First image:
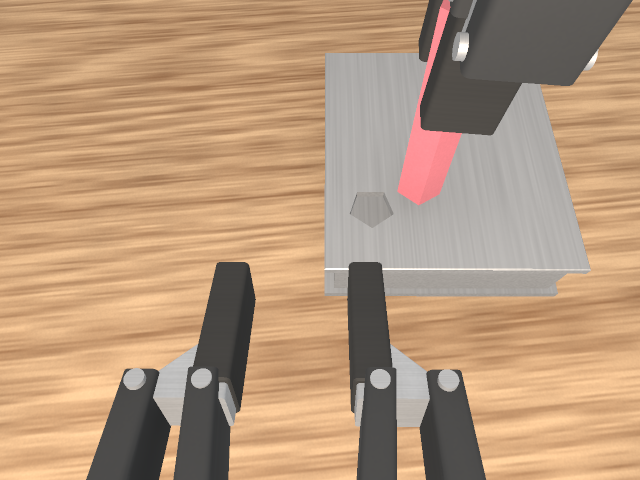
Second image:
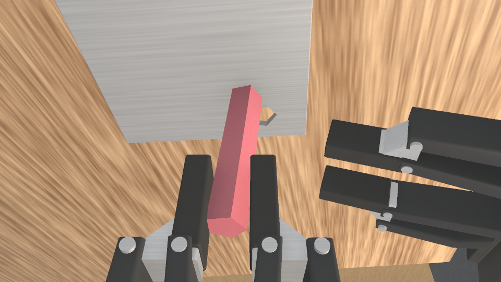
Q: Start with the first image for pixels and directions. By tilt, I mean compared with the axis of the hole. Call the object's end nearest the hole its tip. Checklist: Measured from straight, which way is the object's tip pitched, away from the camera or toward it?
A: The tip is pitched 5° toward the camera.
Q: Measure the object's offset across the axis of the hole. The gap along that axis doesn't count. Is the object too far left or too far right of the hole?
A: right
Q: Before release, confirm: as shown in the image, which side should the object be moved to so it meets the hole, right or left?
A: Left
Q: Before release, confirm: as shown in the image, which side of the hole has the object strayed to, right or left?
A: Right
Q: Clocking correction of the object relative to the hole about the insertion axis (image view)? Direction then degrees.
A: CCW 4 deg
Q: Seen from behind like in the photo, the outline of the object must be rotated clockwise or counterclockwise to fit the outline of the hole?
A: counterclockwise
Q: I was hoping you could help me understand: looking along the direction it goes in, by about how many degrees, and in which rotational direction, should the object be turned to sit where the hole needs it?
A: 4° counterclockwise
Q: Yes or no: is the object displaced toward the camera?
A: No
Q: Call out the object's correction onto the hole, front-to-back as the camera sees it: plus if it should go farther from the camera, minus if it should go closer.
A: -10.4 mm
